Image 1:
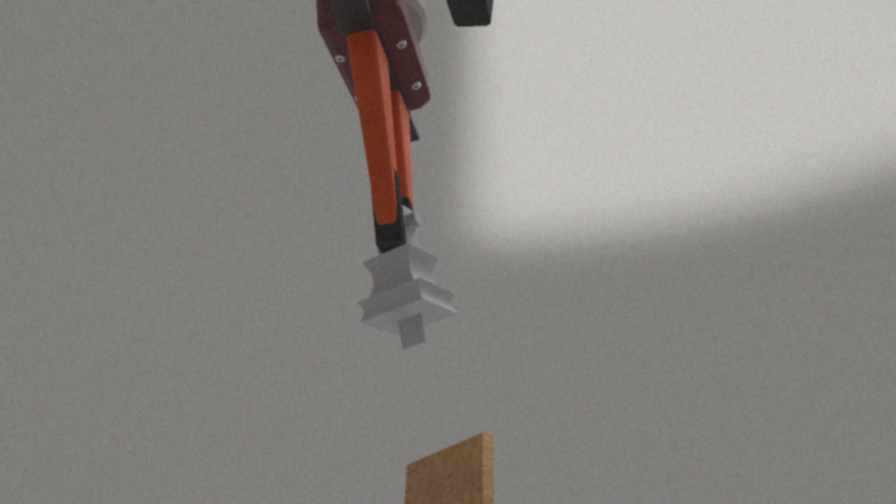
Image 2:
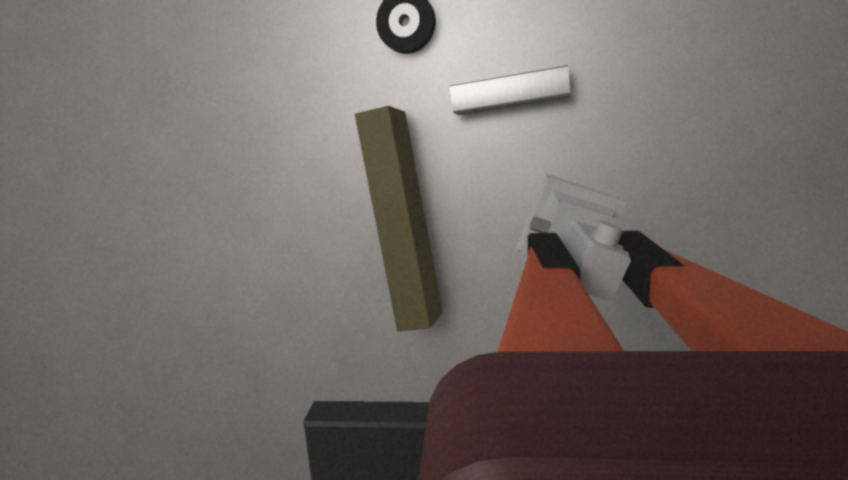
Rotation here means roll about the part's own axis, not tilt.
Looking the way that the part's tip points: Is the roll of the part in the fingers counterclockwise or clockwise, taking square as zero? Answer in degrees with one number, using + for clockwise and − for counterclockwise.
20.3
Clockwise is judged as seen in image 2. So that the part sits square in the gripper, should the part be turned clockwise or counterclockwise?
Counterclockwise
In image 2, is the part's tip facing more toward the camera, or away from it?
Away
